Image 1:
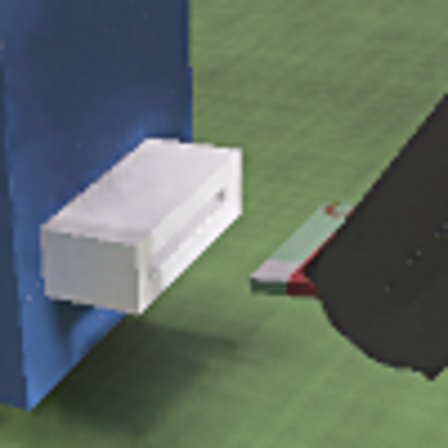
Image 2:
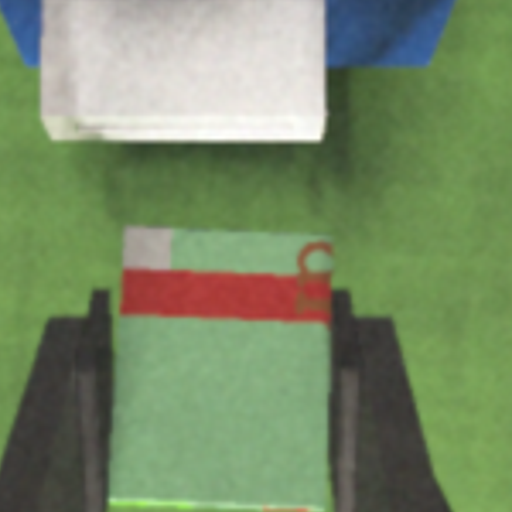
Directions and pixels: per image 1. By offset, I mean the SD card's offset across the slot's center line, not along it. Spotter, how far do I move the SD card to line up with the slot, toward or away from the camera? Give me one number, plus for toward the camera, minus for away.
+6 mm

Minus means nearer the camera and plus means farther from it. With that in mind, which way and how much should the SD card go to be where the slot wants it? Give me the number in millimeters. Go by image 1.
-6 mm

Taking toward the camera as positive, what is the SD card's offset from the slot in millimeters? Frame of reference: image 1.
-6 mm

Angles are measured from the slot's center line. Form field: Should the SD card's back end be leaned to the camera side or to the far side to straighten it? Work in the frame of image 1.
The back end should be leaned 5° to the far side.

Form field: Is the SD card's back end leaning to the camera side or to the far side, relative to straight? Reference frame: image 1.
The back end leans 5° to the camera side.

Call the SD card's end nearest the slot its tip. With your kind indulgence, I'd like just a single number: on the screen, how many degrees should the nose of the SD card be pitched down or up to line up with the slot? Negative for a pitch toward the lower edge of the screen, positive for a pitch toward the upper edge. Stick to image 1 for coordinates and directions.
+5°

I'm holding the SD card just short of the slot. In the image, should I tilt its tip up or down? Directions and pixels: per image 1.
Up
